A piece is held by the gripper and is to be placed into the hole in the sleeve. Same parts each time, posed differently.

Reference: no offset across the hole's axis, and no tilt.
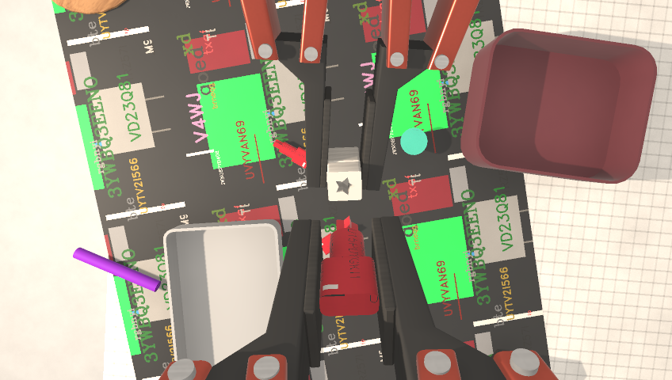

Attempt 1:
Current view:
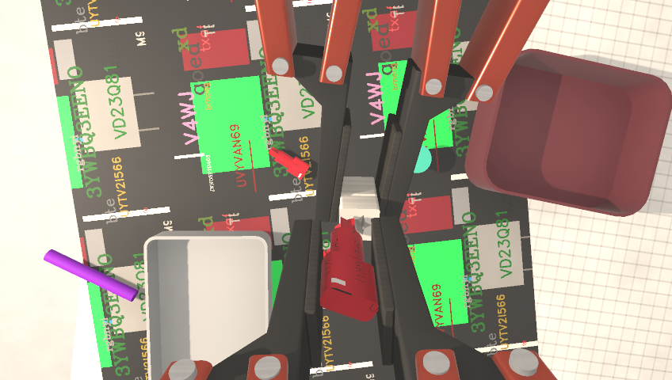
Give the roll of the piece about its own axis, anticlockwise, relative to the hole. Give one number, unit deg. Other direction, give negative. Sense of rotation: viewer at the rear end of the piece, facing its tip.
-24

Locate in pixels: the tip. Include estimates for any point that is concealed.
x=346, y=224

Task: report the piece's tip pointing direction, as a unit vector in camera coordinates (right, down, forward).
[0.00, -0.49, 0.87]

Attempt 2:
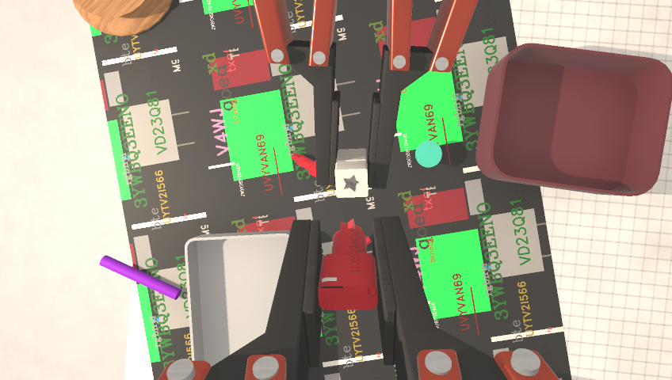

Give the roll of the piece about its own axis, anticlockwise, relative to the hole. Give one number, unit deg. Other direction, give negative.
-1

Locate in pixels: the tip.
x=350, y=227

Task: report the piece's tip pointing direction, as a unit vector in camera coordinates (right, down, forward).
[0.05, -0.40, 0.91]

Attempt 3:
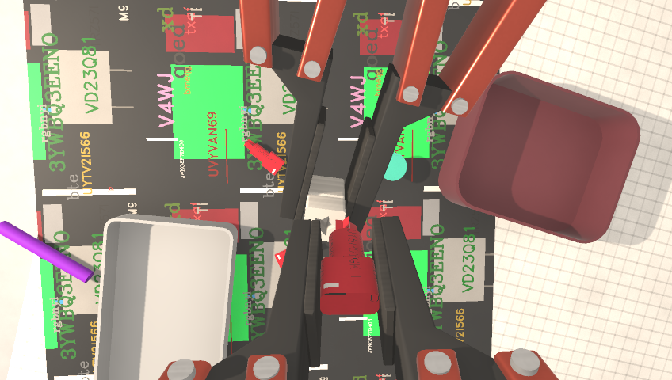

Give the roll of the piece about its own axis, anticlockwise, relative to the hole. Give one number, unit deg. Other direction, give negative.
8

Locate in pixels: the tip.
x=344, y=225

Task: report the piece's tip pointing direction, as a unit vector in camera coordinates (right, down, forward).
[-0.02, -0.47, 0.88]

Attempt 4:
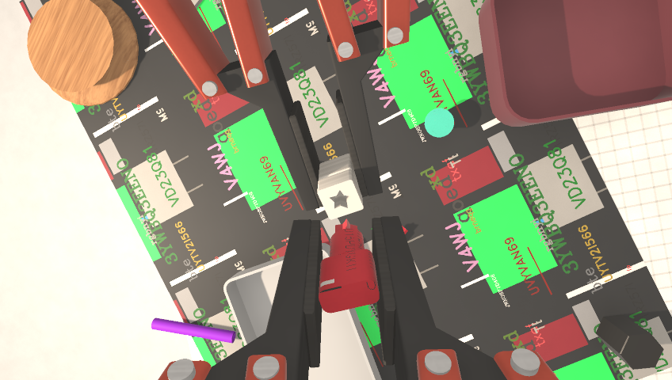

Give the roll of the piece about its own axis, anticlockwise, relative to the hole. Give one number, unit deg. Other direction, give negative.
-6

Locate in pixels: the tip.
x=346, y=228

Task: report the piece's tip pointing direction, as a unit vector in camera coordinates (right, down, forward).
[0.00, -0.39, 0.92]

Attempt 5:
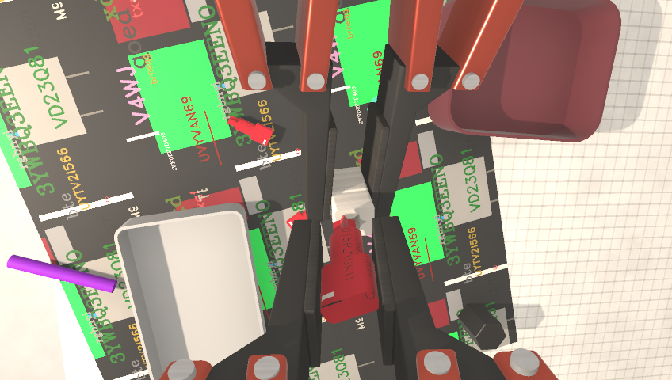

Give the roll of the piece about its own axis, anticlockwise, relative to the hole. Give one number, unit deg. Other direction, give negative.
22

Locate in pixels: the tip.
x=344, y=223

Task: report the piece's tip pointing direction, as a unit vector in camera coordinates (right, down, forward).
[-0.02, -0.52, 0.85]
